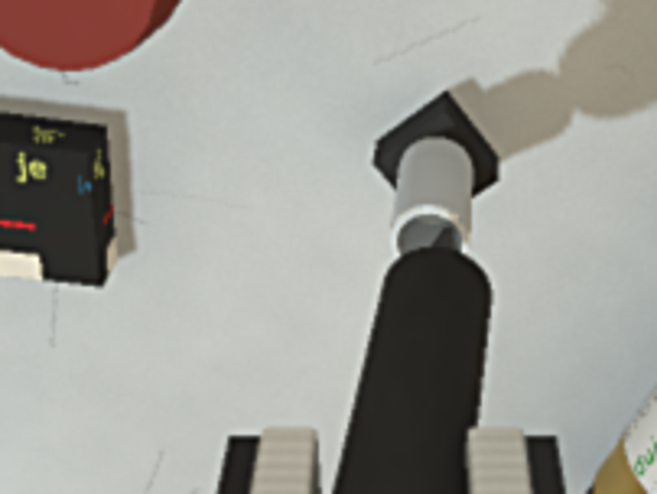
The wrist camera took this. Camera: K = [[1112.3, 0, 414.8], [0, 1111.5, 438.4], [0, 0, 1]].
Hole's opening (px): (429, 243)
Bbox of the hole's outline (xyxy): [396, 213, 462, 271]
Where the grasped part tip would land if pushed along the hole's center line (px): (448, 228)
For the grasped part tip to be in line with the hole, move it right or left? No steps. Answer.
Left
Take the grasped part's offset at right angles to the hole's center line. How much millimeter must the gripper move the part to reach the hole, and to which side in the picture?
3.0 mm to the left
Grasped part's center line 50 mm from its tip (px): (413, 429)
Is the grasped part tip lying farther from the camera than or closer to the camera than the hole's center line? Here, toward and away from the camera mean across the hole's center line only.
Closer
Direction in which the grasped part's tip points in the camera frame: [0.12, -0.67, 0.73]
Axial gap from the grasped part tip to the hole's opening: 1.4 mm
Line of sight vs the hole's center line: 30°
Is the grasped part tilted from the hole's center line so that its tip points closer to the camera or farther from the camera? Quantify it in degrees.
Closer, 3°
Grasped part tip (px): (448, 232)
